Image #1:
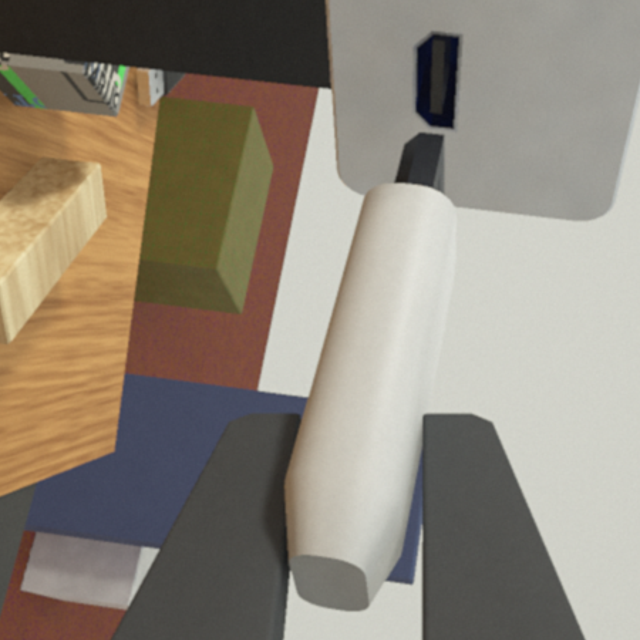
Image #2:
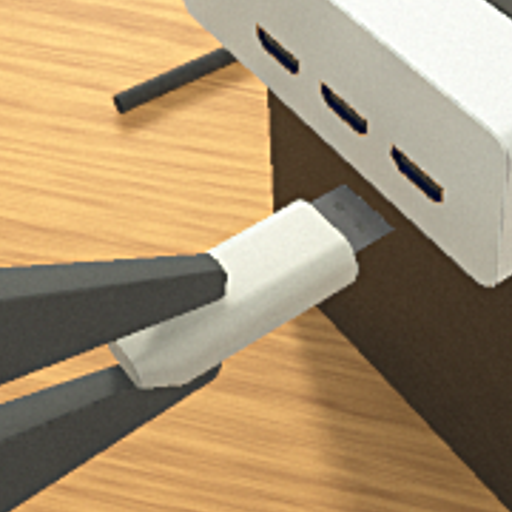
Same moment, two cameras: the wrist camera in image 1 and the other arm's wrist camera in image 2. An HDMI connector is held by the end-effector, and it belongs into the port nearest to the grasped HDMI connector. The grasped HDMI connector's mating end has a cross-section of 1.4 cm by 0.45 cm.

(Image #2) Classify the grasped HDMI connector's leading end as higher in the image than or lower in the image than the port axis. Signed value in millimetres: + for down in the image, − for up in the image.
1.9
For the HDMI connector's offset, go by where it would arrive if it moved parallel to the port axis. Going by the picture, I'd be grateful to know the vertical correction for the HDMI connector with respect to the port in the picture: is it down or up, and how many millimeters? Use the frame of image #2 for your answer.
Up, 1.9 mm
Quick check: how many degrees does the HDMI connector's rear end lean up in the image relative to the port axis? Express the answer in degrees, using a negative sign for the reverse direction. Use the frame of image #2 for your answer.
-1
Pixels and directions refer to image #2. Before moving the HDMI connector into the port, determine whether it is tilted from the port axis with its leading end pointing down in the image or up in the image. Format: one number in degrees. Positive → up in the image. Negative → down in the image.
1
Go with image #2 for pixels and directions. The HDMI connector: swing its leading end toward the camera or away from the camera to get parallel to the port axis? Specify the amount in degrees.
1° away
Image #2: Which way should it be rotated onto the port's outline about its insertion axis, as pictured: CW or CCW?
CW
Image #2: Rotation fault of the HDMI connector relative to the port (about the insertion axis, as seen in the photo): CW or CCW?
CCW
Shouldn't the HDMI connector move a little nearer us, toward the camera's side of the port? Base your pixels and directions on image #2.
No
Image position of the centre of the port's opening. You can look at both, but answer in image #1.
(436, 82)
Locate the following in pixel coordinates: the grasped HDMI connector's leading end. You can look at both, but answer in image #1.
(425, 176)
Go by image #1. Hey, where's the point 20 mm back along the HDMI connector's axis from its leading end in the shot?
(392, 316)
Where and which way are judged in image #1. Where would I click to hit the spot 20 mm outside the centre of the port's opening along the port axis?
(411, 205)
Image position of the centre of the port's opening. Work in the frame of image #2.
(416, 175)
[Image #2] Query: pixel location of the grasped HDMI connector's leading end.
(370, 214)
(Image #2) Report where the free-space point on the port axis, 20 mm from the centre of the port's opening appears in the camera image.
(326, 225)
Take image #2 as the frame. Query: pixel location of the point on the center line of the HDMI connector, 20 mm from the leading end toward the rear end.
(274, 270)
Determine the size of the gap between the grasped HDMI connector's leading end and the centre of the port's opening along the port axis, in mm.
12.8
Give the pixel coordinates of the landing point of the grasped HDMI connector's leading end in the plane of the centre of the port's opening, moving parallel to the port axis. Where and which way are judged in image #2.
(426, 182)
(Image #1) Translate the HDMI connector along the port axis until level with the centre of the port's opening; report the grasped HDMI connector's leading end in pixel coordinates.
(439, 100)
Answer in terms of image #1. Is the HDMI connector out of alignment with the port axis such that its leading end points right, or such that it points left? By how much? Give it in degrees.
2° right
